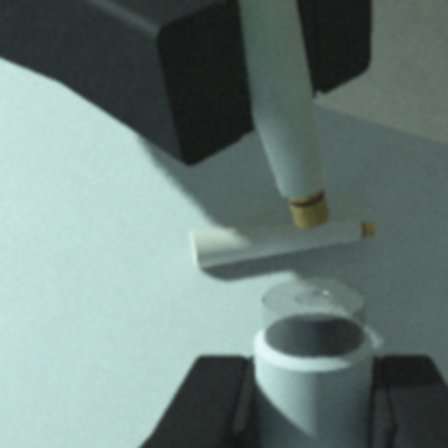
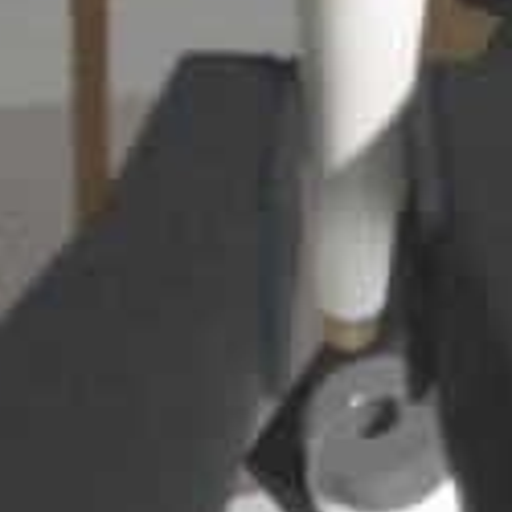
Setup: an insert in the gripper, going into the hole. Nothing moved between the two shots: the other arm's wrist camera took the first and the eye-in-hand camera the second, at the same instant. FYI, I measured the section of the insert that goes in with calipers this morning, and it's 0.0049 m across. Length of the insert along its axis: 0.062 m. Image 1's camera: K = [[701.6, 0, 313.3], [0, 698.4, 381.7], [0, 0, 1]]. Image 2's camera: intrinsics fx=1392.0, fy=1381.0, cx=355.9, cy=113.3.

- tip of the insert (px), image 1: [312, 220]
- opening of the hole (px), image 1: [313, 297]
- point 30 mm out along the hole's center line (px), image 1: [313, 84]
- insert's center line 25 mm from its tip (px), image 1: [264, 33]
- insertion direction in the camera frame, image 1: [0.00, 0.86, 0.52]
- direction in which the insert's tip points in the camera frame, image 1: [0.23, 0.73, 0.65]
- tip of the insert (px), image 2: [348, 330]
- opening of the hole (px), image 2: [372, 415]
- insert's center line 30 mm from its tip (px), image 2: [356, 96]
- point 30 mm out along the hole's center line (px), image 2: [286, 214]
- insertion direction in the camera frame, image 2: [0.26, 0.74, 0.62]
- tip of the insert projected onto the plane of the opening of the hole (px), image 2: [381, 407]
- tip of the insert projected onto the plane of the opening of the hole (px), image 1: [312, 301]
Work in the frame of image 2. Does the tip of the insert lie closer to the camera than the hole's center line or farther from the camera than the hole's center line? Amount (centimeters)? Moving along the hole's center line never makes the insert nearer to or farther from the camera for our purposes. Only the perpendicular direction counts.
farther, 0.05 cm
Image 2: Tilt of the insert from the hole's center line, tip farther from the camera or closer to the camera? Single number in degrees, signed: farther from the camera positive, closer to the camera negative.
6
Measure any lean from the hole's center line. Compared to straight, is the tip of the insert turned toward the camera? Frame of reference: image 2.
No
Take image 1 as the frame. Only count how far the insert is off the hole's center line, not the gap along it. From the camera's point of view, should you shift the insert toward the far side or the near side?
The far side
